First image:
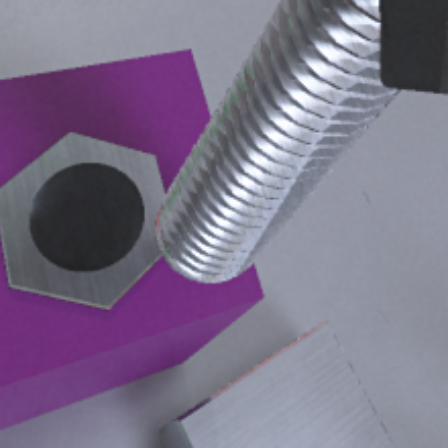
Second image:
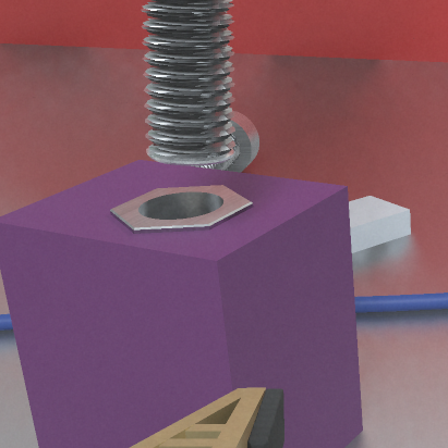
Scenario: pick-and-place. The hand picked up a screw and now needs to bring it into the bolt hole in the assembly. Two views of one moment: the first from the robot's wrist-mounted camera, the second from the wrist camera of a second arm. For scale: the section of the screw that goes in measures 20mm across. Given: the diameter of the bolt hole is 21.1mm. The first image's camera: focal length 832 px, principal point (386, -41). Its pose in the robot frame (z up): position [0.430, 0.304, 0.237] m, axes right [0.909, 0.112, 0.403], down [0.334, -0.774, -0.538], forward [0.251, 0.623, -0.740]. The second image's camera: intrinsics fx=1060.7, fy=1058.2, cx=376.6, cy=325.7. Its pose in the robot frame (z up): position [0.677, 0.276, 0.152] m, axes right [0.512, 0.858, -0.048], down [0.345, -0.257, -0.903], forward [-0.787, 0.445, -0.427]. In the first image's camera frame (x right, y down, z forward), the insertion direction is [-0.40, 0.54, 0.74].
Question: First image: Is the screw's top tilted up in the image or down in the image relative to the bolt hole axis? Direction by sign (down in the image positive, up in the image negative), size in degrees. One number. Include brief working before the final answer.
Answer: Lower end at (208, 229)
50 mm back along its center line: (309, 89)
If it were straight, that would be at (298, 120)
The difference has a component of 33.4 px up in the image
At about 6.64 px/mm, that's 33.4 / 6.64 = 5.0 mm
Its top leans asin(5.0 / 50) = 6° that way, so its lower end points down in the image
So: -6
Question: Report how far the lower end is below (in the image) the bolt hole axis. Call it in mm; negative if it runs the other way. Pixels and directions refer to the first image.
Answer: 5.5
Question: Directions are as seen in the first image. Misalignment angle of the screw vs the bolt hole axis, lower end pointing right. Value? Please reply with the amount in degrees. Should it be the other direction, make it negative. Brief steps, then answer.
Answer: Lower end at (208, 229)
50 mm back along its center line: (309, 89)
If it were straight, that would be at (298, 120)
The difference has a component of 9.0 px right
At about 7.02 px/mm, that's 9.0 / 7.02 = 1.3 mm
Its top leans asin(1.3 / 50) = 1° that way, so its lower end points left
So: -1
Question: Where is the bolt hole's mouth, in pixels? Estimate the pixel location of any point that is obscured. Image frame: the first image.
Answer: (88, 215)
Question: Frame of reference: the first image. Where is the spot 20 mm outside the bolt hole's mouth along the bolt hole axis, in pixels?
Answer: (104, 179)
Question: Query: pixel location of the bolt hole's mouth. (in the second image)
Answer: (181, 205)
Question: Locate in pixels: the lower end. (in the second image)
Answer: (191, 155)
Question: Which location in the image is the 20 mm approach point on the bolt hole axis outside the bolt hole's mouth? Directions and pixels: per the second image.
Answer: (170, 126)
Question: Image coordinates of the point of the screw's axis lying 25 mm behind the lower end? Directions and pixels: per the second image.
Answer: (188, 42)
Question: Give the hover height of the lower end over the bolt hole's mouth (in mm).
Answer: 17.8 mm
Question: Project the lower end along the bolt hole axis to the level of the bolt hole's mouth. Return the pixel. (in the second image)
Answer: (200, 230)
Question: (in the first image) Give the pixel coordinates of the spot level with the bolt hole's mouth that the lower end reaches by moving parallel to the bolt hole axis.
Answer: (186, 257)
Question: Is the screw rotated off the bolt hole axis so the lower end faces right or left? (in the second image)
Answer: Left
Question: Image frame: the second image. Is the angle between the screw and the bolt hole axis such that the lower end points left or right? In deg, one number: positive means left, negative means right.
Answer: 6
